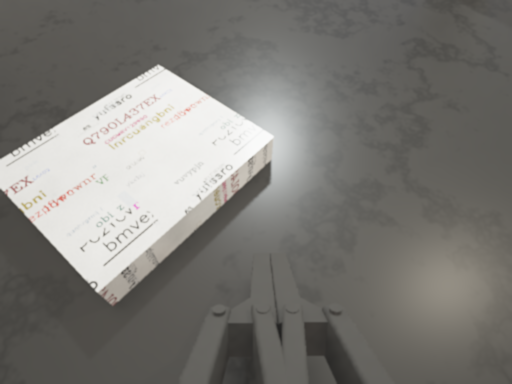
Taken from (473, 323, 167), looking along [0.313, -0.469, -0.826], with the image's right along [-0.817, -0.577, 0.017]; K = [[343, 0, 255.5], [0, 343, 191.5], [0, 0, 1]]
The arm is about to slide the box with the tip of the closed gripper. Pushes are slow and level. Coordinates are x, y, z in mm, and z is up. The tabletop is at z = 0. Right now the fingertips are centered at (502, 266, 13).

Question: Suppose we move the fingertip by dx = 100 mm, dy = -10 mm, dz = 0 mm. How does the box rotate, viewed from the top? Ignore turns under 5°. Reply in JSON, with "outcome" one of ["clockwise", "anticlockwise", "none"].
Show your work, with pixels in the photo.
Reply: The push goes from (269, 266) to (136, 158).
In the photo, it goes mostly left.
The center of mass is at (140, 163).
The push's line passes through the center of mass.
Pushing left, through the center of mass, slides it with almost no turn.
Answer: {"outcome": "none"}
